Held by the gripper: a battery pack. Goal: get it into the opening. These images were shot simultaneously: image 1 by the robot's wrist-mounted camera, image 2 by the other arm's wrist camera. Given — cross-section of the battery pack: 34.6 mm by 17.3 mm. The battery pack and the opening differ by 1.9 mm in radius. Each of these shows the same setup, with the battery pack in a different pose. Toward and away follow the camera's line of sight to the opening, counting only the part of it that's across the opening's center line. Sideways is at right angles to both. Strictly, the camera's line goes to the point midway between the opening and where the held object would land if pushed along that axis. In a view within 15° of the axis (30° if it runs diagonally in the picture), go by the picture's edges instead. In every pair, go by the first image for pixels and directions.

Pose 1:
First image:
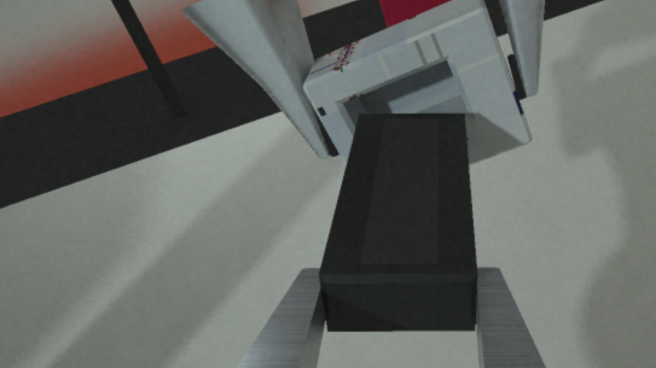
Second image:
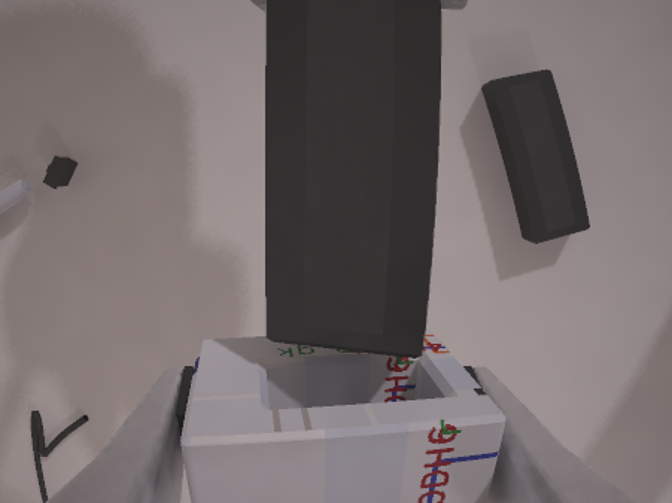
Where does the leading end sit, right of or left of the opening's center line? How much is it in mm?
2.8 mm right
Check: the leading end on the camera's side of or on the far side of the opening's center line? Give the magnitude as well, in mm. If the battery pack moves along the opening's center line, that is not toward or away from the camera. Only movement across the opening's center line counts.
5.8 mm to the far side
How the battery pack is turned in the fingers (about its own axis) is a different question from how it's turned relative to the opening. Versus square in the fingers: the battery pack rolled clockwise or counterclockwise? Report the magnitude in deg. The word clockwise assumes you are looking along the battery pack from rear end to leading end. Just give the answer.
0°
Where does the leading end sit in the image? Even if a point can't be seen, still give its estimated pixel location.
[412, 135]

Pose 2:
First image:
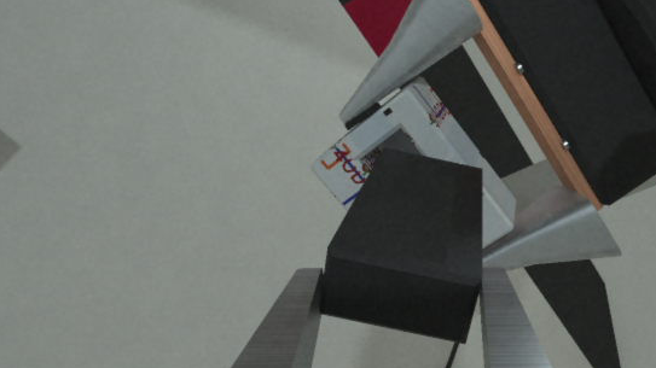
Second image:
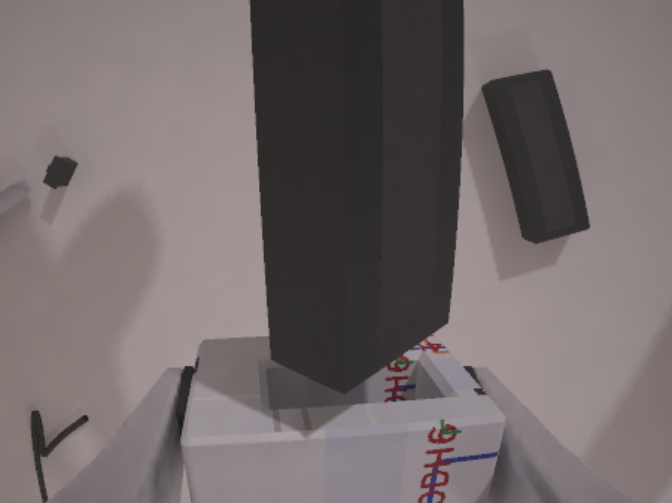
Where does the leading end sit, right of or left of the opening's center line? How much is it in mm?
4.8 mm right
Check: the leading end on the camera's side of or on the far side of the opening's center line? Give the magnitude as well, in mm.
10.6 mm to the camera's side
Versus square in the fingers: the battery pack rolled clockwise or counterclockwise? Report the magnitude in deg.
12° clockwise
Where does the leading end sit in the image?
[428, 180]

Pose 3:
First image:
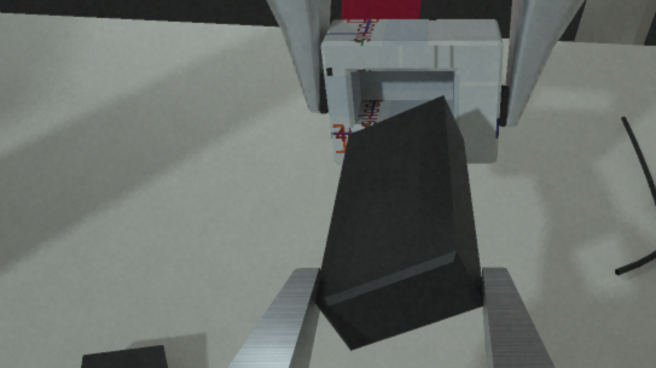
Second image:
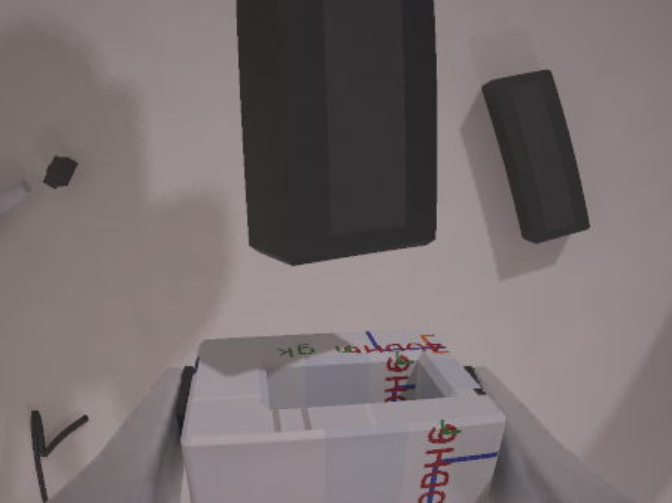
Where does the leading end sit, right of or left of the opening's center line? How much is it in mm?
2.5 mm right
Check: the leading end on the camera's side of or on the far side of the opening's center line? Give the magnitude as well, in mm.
0.4 mm to the camera's side
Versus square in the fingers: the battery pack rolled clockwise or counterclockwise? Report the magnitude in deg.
23° counterclockwise
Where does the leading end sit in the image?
[406, 135]
